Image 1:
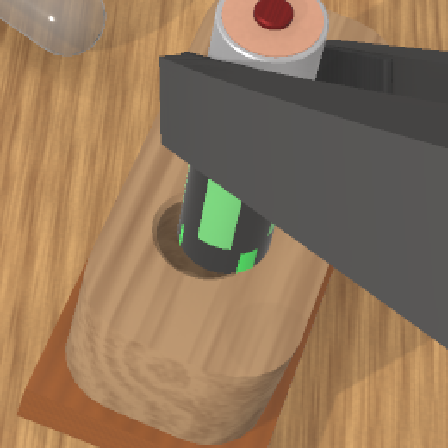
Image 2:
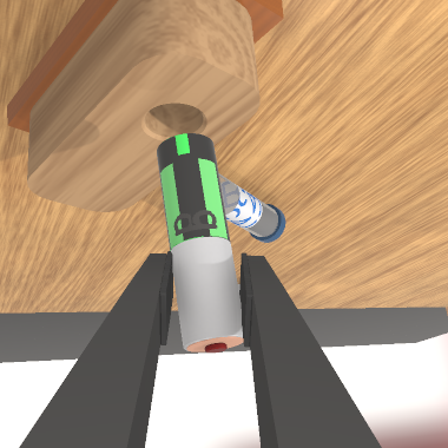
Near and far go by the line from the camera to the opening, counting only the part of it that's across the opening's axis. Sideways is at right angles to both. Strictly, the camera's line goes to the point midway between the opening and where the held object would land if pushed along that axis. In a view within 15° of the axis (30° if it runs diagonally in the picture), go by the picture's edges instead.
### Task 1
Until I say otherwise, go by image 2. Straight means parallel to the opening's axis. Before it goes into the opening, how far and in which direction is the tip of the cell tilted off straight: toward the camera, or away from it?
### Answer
2° toward the camera
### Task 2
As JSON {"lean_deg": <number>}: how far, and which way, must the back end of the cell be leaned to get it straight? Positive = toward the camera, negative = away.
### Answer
{"lean_deg": 2}
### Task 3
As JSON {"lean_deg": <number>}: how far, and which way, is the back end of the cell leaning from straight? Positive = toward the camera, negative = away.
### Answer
{"lean_deg": -2}
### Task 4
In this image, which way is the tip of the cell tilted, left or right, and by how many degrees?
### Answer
Left, 5 degrees
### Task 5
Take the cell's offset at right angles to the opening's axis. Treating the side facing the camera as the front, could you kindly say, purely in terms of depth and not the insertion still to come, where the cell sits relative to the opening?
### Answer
In front of it
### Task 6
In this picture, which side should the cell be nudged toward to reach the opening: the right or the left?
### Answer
It should be nudged toward the left.
